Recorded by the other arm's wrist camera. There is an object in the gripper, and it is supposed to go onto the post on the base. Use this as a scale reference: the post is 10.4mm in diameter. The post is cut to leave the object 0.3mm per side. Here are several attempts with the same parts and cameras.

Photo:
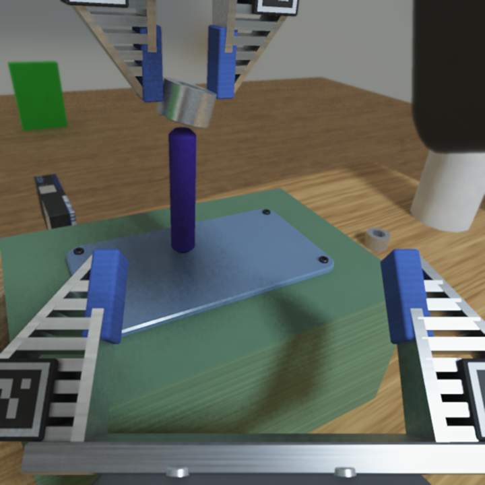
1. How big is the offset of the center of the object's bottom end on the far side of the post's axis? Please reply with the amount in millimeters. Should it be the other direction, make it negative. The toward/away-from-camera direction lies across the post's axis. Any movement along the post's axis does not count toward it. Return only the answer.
0.0
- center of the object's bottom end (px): (182, 119)
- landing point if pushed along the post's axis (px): (182, 129)

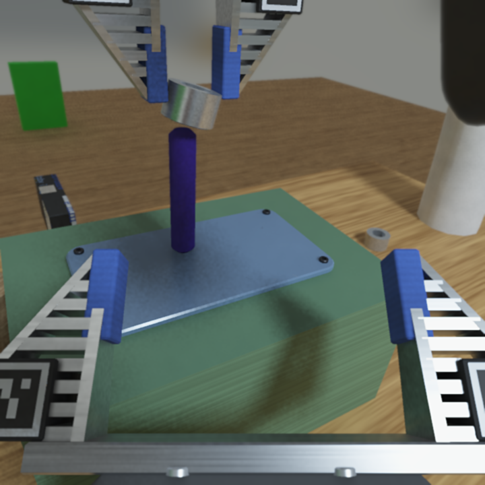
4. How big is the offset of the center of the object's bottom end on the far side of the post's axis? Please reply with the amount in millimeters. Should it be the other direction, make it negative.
-2.4
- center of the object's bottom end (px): (187, 120)
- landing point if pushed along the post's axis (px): (187, 131)

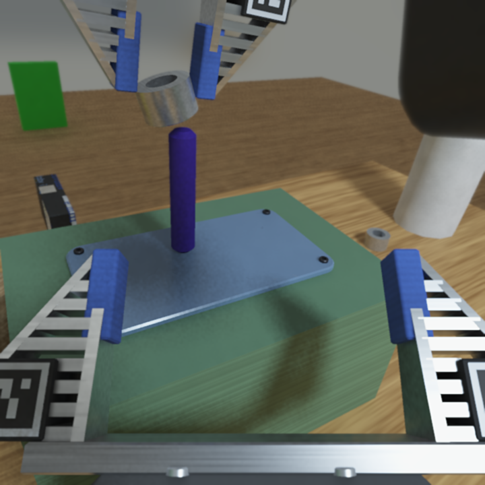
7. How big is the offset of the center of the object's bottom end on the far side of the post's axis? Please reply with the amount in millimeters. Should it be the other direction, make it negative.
-3.7
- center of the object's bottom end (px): (171, 115)
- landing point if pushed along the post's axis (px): (172, 132)

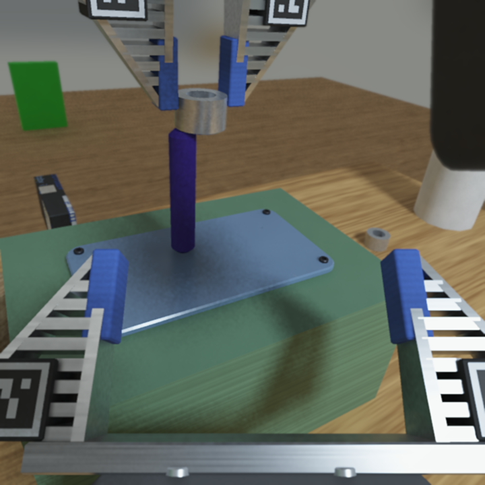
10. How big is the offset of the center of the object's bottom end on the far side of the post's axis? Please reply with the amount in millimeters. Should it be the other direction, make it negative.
3.6
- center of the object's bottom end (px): (200, 126)
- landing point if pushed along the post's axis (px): (200, 127)

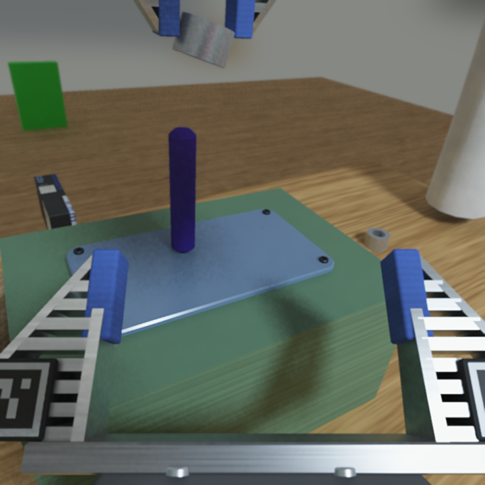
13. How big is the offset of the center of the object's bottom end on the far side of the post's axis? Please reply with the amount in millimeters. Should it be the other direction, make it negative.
6.5
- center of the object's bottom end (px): (198, 59)
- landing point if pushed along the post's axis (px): (197, 125)

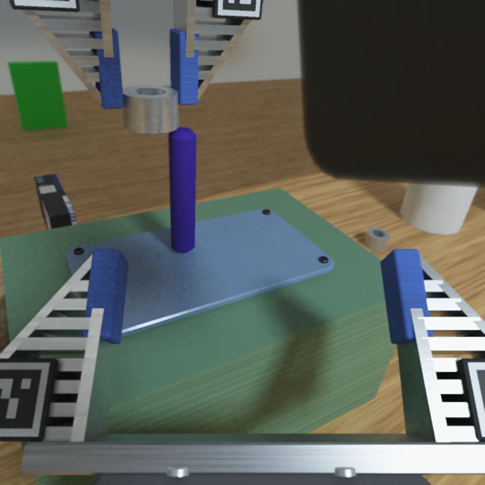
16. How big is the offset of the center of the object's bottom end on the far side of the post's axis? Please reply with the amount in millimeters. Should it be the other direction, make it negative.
-3.0
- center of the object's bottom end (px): (151, 126)
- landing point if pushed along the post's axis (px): (151, 131)

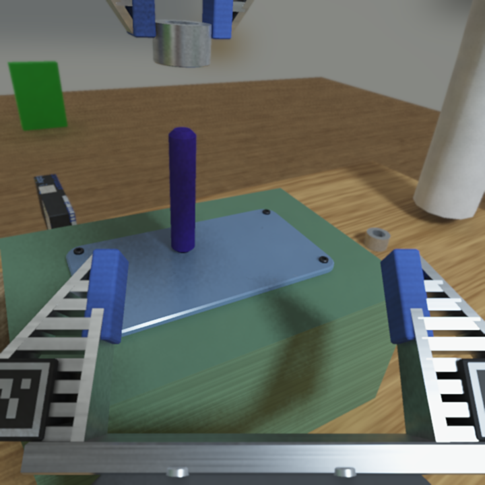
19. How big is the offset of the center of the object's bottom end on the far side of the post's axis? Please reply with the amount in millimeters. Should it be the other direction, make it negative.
0.0
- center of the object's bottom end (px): (182, 62)
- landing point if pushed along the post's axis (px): (182, 129)

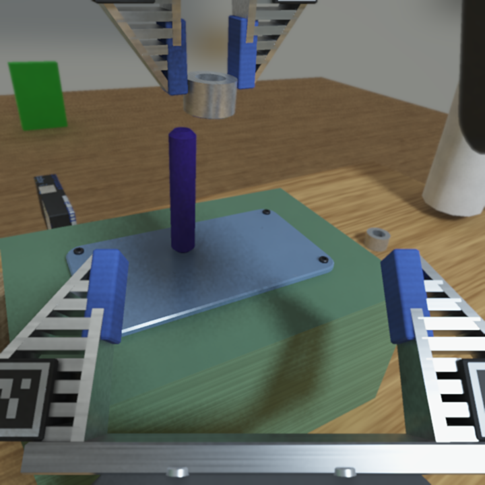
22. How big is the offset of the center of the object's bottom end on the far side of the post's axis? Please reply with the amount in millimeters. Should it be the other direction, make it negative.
4.3
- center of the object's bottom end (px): (209, 110)
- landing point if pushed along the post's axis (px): (208, 127)
